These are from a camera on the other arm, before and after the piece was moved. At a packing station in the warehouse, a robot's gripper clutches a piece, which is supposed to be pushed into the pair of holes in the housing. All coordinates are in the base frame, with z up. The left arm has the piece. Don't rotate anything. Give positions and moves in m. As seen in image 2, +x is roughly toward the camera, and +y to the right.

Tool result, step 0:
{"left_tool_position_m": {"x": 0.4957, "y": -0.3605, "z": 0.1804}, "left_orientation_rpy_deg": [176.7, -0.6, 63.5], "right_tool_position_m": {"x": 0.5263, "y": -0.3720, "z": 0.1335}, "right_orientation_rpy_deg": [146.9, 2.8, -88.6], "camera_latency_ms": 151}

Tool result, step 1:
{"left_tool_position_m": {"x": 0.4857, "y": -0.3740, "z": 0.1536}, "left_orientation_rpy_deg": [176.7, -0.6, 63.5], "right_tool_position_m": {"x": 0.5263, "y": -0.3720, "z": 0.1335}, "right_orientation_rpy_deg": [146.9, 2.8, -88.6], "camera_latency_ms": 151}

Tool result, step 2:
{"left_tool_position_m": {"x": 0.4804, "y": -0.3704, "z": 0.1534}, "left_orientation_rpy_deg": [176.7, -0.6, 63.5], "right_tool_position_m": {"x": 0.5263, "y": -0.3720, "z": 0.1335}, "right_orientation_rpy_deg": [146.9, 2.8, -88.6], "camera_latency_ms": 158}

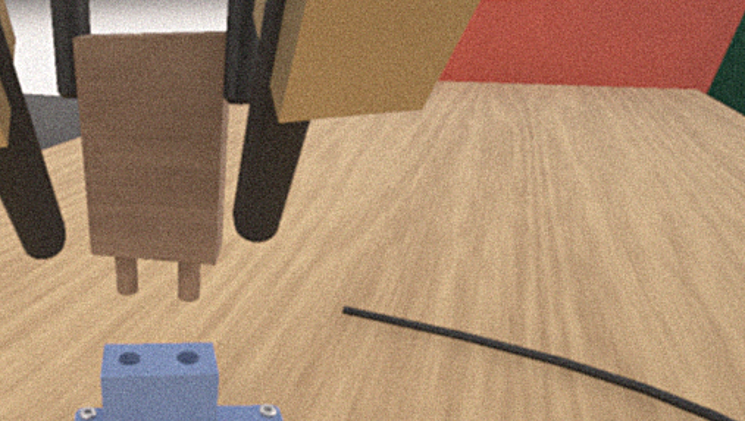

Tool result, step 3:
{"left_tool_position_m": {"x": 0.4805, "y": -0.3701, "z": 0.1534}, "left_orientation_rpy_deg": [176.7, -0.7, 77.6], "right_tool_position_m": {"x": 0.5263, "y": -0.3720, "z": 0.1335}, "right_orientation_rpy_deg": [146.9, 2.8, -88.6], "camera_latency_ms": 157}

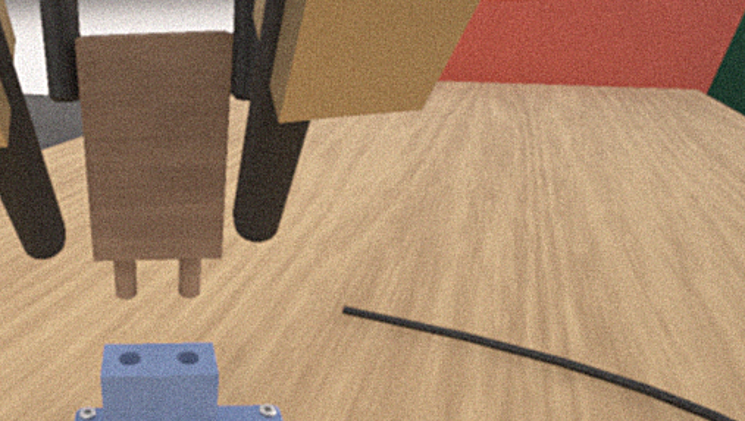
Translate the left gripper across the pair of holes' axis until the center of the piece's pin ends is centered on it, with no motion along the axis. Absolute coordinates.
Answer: {"x": 0.4805, "y": -0.3701, "z": 0.1534}
